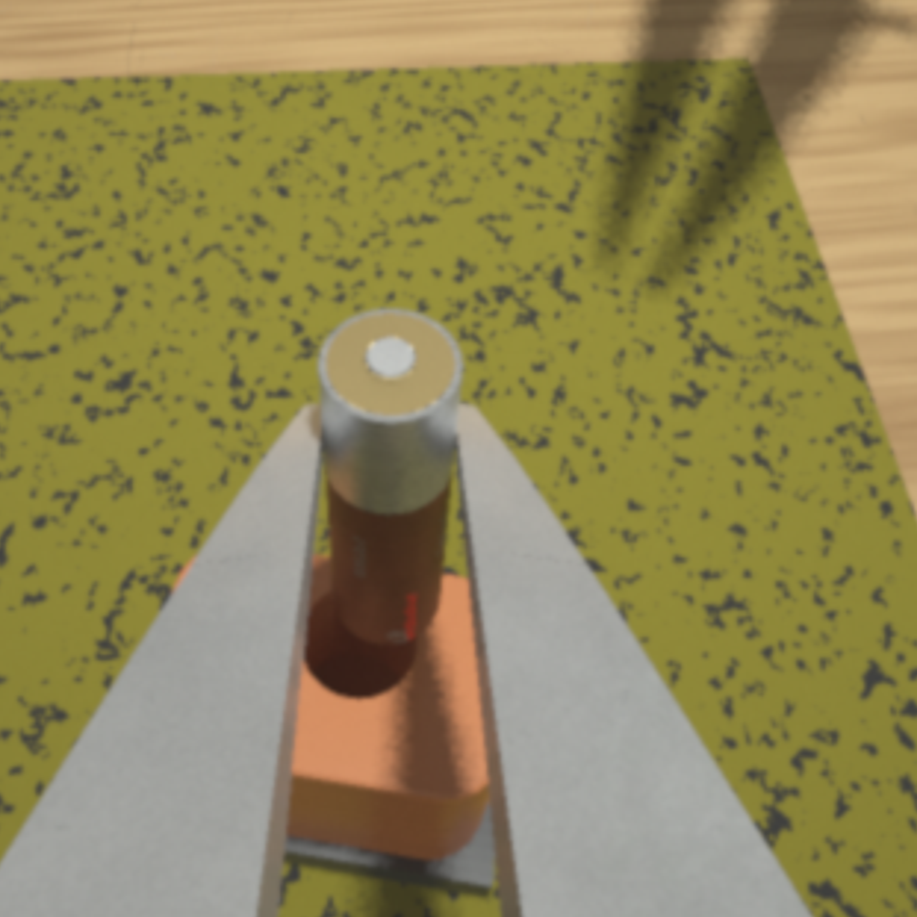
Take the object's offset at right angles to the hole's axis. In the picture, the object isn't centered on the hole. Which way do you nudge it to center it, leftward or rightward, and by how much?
Leftward, 4.6 mm
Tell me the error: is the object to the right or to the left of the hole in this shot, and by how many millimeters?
To the right, 4.6 millimeters
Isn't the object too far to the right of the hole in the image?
Yes
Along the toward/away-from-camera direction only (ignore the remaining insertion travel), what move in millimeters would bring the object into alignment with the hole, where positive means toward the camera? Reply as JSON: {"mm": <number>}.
{"mm": 4.0}
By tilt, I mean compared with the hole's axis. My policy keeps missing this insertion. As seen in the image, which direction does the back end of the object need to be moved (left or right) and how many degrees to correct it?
Right, 2.3 degrees
